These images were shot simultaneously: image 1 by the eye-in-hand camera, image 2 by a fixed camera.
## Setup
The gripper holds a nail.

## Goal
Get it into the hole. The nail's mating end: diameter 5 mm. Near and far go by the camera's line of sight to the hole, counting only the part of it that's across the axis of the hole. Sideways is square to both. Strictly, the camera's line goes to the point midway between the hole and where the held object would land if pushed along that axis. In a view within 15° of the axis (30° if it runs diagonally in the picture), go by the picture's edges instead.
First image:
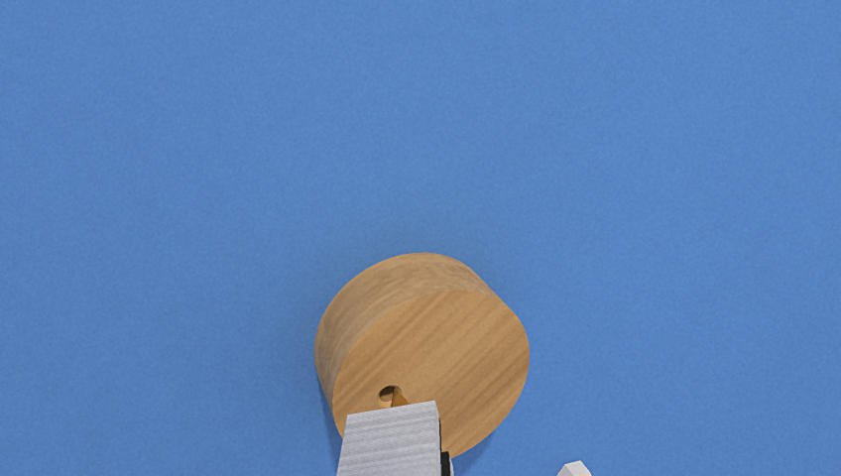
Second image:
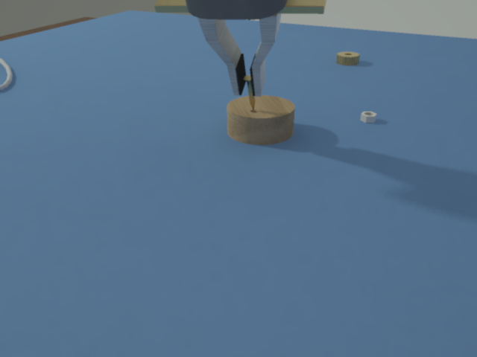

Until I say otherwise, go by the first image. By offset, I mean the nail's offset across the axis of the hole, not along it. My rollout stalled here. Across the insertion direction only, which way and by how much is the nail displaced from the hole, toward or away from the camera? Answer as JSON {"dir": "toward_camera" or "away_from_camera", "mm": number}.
{"dir": "toward_camera", "mm": 1}

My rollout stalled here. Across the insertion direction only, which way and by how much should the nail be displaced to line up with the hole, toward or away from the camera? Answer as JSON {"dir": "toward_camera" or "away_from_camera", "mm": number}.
{"dir": "away_from_camera", "mm": 1}

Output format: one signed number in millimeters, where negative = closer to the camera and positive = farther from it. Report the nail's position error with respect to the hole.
-1

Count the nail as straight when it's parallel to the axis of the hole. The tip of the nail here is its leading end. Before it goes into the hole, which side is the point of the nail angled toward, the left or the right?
It's angled toward the right.

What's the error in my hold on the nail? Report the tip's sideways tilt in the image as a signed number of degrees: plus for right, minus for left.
7°

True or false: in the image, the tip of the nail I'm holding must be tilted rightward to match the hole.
False

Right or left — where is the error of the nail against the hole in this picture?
Right

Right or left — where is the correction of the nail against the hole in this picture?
Left

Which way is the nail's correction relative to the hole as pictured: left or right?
Left

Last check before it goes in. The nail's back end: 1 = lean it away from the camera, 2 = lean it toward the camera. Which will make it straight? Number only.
1

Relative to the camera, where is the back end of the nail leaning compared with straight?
Toward the camera
